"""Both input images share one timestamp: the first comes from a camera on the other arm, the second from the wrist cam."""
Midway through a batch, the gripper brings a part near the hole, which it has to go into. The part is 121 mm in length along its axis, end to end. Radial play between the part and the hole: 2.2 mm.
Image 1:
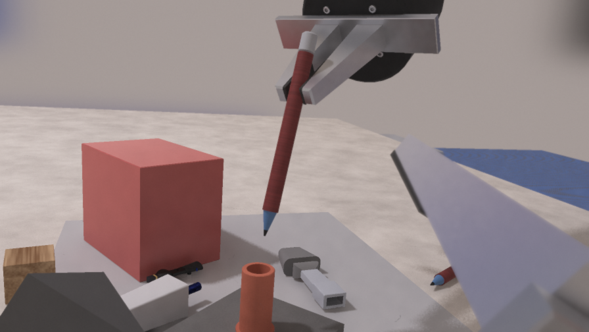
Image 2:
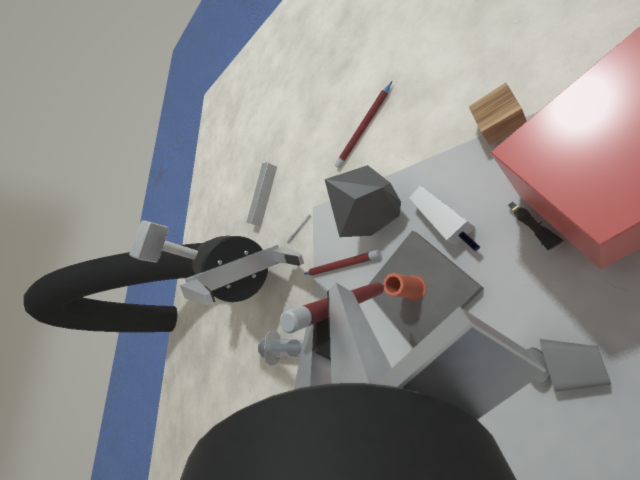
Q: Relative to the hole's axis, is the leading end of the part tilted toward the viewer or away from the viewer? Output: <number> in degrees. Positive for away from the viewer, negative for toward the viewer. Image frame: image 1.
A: -14
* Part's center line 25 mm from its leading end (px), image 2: [372, 290]
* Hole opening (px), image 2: [392, 284]
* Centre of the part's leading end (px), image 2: [384, 286]
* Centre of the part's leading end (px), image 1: [264, 236]
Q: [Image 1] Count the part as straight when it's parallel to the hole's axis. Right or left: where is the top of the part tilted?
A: right
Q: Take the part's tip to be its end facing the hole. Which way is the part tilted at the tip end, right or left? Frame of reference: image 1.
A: Left
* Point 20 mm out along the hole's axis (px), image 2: [379, 282]
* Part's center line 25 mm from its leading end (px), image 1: [274, 193]
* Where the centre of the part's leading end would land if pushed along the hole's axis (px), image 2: [396, 287]
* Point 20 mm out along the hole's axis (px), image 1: [260, 236]
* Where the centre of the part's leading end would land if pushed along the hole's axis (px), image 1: [262, 266]
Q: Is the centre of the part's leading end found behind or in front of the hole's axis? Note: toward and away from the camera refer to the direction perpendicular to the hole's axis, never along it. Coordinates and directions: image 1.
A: Behind
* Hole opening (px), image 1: [258, 268]
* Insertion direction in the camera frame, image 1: [-0.07, 0.98, 0.21]
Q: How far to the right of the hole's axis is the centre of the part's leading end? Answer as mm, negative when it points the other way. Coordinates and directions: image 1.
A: 2.3
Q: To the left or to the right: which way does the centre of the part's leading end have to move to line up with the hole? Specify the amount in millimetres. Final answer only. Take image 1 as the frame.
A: 2.3 mm left
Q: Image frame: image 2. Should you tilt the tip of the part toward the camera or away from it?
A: toward
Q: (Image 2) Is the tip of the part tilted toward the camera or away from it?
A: away
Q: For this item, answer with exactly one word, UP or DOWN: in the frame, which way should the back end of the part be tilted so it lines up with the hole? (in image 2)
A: UP
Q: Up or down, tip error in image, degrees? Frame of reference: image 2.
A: Up 10°
